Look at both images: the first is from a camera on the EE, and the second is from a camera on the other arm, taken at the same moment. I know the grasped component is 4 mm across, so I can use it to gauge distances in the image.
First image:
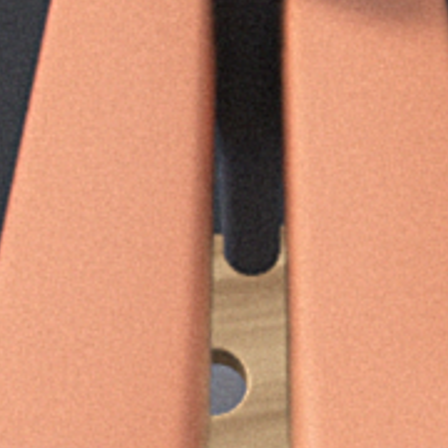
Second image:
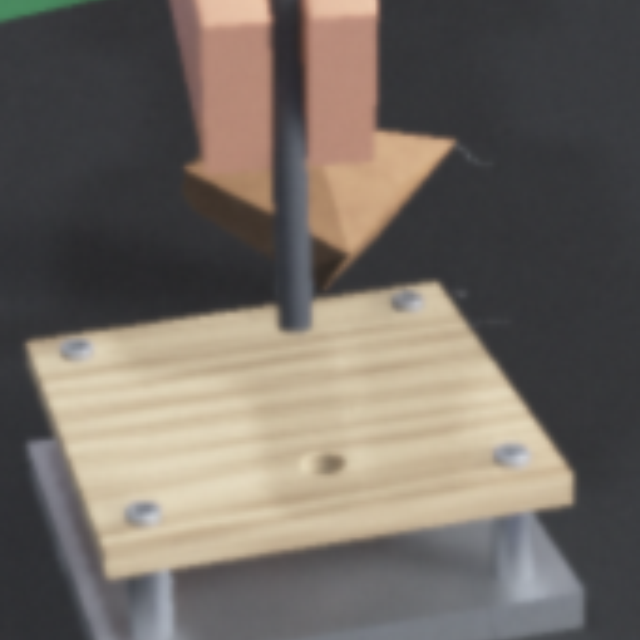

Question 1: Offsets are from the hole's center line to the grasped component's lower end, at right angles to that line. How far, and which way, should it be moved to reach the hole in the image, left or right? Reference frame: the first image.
3 mm left
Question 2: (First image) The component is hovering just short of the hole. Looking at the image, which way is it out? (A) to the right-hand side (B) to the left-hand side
A
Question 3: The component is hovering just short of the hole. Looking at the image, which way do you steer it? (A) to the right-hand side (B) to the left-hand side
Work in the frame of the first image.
B
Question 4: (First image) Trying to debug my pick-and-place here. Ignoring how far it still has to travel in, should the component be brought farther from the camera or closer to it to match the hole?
Closer
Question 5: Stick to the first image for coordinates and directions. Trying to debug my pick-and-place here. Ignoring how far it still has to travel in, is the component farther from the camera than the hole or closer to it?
Farther
